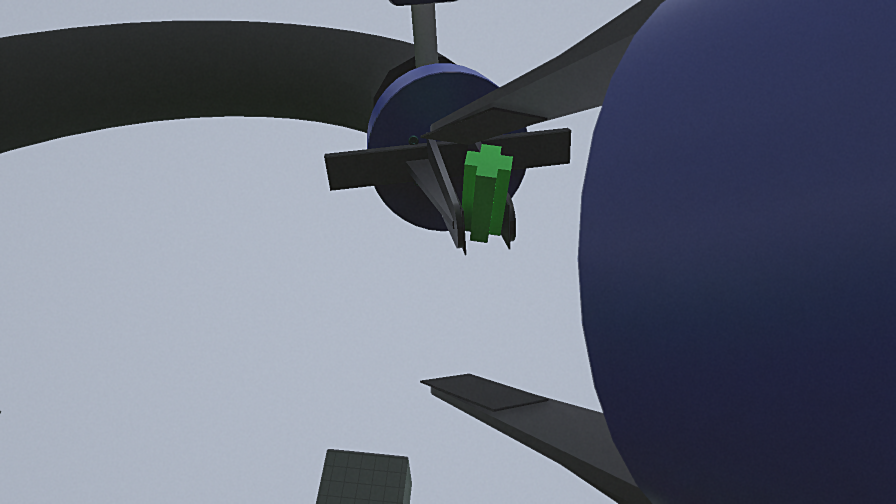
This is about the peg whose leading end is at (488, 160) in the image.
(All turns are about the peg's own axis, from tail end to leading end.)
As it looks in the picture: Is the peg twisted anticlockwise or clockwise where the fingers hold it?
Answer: Clockwise
